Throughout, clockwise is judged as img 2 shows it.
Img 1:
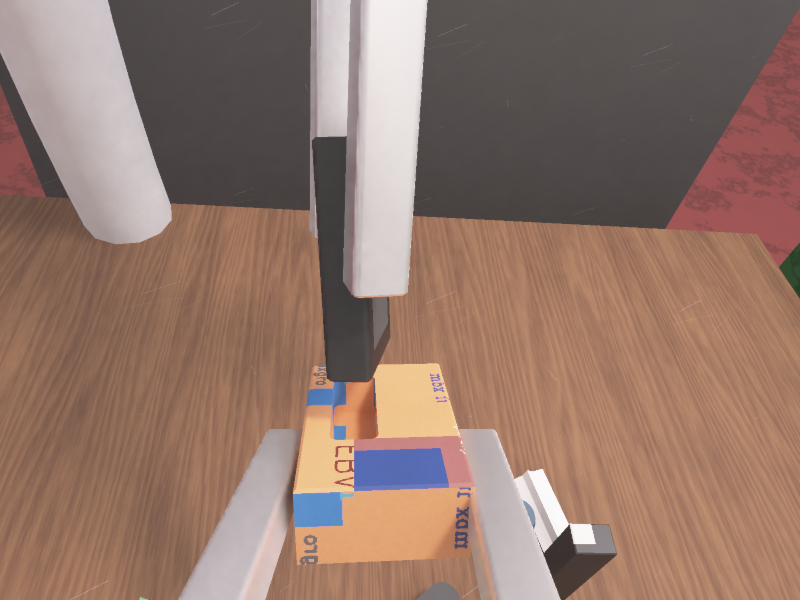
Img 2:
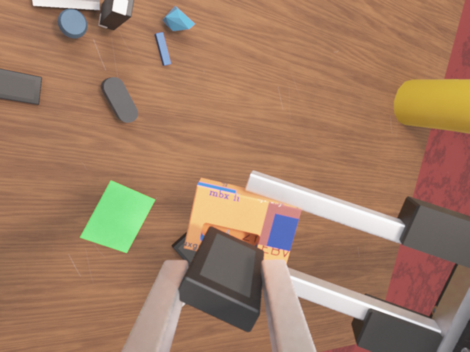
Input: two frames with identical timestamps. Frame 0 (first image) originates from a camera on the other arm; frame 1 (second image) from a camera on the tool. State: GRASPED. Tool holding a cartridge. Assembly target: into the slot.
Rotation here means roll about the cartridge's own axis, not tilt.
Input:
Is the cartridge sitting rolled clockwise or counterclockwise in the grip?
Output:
Clockwise
